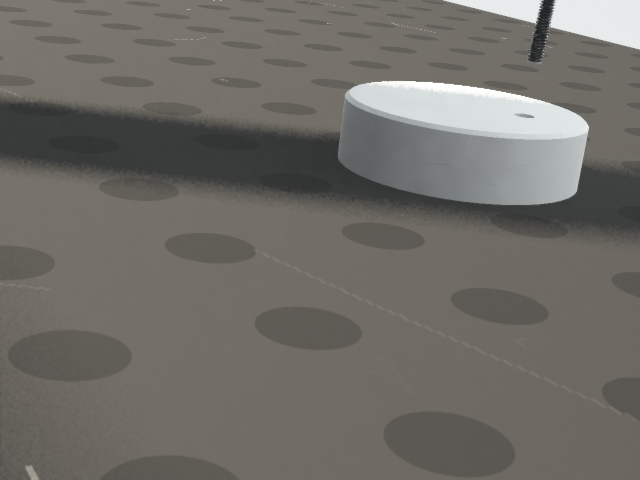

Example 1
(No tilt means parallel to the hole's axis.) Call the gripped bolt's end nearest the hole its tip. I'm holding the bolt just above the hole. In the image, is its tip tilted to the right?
No
